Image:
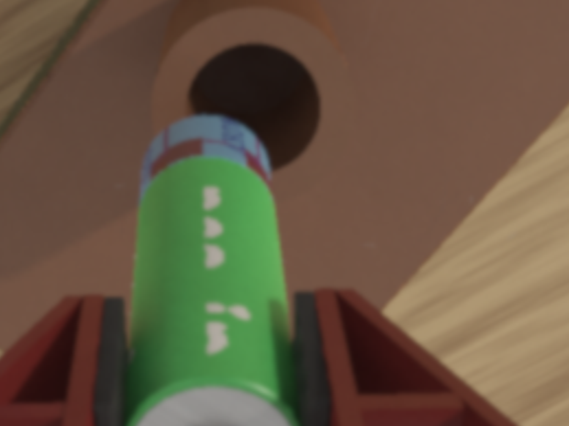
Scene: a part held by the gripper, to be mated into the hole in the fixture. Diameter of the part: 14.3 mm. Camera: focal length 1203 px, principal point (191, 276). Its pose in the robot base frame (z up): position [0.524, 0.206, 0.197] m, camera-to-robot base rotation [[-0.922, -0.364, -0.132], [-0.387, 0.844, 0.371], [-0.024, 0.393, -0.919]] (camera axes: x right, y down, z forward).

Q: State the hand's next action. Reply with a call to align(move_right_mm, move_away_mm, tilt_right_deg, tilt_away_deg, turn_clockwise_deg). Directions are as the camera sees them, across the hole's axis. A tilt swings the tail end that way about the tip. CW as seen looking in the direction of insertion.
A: align(5.6, -4.9, -1, -8, 0)
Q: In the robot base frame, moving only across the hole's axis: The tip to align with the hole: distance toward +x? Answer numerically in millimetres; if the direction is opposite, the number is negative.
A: -3.1
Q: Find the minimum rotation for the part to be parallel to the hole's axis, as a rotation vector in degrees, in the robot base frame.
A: [6, 4, 0]
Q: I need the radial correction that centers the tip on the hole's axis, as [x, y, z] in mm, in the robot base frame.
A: [-3.1, -6.7, 0.0]
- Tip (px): (205, 173)
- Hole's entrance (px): (253, 110)
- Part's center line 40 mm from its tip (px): (211, 379)
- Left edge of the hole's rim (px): (185, 111)
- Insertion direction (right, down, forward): [0.02, -0.39, 0.92]
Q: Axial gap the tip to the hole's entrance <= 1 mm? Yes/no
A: No
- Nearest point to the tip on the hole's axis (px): (254, 130)
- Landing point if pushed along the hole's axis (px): (206, 151)
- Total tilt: 7.6 degrees
